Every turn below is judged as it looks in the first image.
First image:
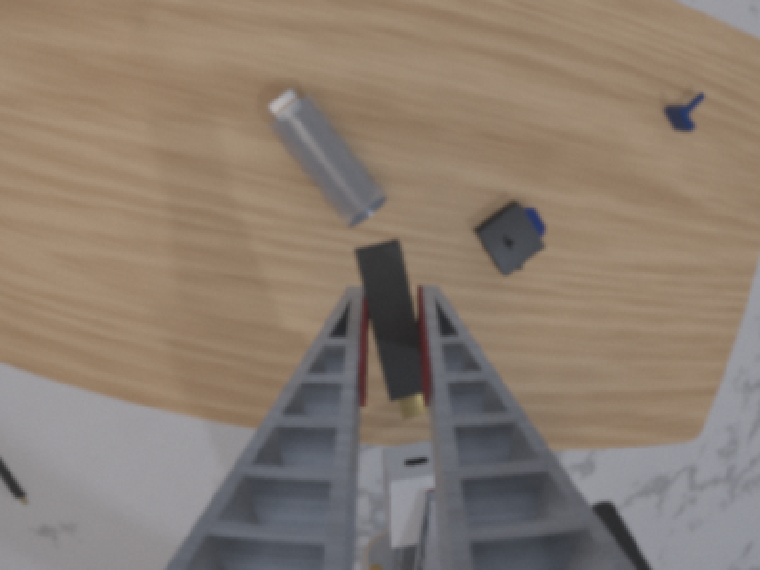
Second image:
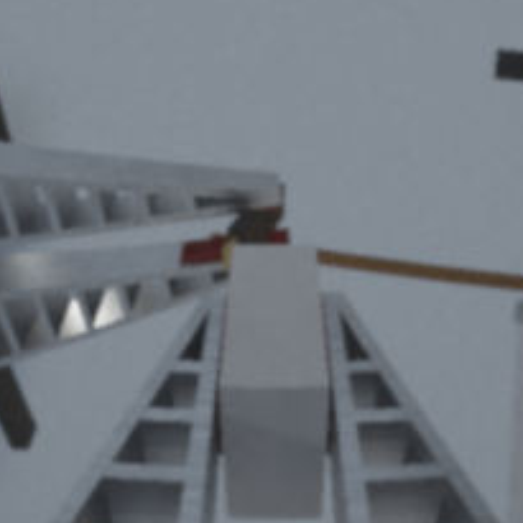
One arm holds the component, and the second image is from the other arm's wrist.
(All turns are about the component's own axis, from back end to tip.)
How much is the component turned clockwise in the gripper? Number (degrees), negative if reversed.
-9
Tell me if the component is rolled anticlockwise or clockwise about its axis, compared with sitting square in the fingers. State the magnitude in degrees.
9 deg anticlockwise
